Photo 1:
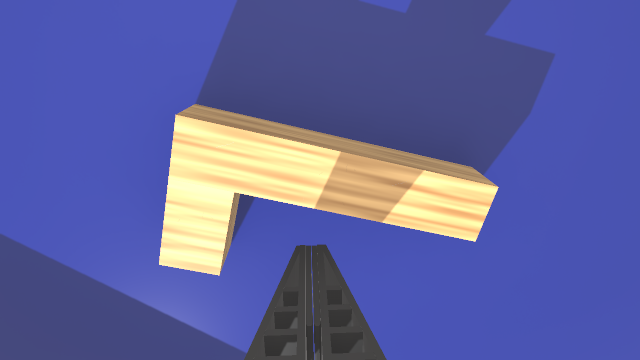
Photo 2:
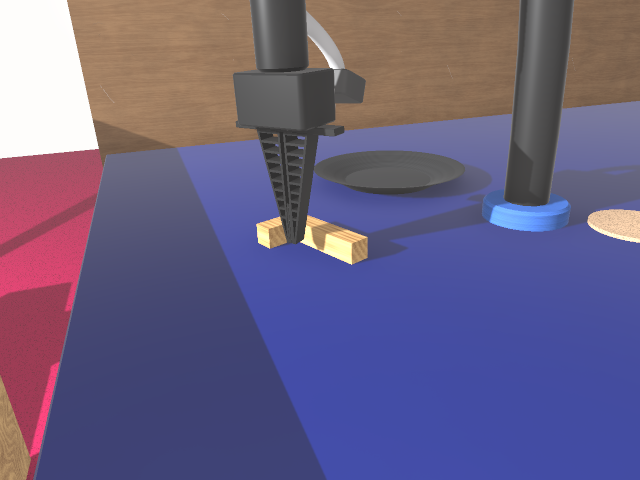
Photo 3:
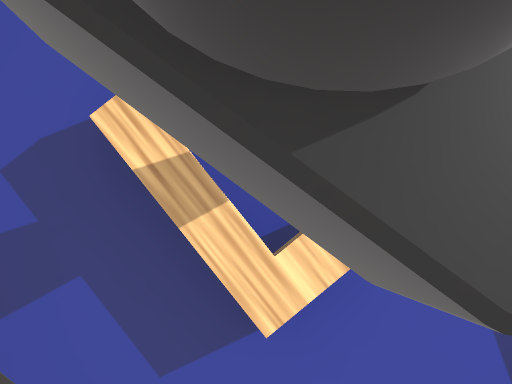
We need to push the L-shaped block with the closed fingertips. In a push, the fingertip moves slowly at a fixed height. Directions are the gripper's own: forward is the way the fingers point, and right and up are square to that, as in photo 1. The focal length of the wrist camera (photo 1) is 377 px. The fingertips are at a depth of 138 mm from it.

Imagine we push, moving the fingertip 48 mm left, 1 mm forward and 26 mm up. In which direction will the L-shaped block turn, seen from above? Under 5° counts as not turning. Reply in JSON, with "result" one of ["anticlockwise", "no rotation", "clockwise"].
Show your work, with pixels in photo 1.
The push goes from [311, 260] to [166, 197].
In photo 1, it goes mostly left.
The center of mass is at [303, 182]. Projected to the push's height, it's at [302, 187].
The push's line passes below the center of mass.
Pushing left, below the center of mass, turns it clockwise.
Answer: {"result": "clockwise"}
